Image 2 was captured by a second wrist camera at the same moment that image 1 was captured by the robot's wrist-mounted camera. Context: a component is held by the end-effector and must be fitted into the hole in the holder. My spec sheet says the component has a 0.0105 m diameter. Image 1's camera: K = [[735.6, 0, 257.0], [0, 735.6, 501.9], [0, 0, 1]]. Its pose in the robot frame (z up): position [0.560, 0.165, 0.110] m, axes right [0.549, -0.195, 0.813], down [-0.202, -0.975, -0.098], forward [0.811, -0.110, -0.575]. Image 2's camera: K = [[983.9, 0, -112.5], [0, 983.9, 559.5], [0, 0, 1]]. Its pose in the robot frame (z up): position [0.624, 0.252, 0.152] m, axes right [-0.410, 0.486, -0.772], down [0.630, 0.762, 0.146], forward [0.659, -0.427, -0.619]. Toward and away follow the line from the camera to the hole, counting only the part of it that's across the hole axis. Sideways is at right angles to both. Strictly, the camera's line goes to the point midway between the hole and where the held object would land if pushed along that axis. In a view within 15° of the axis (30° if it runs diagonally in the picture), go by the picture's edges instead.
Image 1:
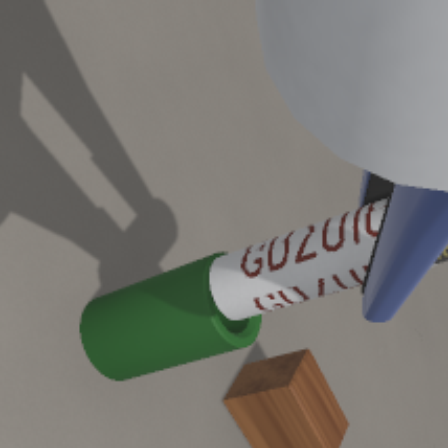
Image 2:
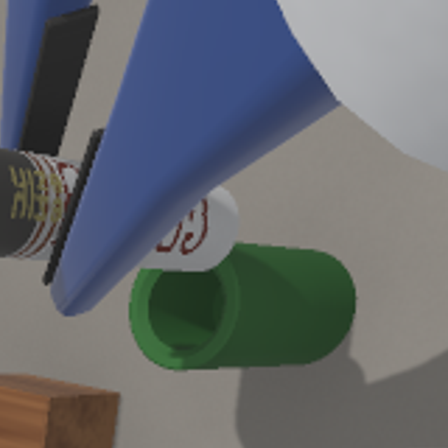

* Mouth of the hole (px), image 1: (235, 299)
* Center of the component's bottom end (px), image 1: (227, 289)
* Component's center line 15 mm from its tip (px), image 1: (304, 265)
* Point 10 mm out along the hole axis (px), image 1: (280, 285)
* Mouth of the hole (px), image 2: (179, 305)
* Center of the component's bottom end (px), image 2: (203, 228)
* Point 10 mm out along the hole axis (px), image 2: (134, 304)
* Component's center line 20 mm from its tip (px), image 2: (99, 216)
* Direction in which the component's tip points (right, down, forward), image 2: [0.78, -0.14, 0.61]
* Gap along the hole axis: 6.7 mm
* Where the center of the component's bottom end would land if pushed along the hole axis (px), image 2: (233, 231)
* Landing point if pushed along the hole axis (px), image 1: (196, 299)
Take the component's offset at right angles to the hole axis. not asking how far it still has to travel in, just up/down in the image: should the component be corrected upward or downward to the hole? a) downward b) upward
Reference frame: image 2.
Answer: a
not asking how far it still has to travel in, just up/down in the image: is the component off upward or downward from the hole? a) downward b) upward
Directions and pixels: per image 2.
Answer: b
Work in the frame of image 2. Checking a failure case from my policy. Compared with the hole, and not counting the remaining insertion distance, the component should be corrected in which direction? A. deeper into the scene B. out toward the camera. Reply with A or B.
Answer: A
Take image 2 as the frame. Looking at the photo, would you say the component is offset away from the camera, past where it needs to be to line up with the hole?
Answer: No
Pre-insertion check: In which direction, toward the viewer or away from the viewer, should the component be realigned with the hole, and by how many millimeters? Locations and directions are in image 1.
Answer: Away from the viewer, 11.5 mm
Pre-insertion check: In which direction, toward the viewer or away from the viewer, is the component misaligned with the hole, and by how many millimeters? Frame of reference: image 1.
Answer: Toward the viewer, 11.5 mm
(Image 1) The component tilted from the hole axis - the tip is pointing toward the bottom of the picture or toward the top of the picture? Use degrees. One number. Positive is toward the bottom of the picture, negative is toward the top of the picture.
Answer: -1
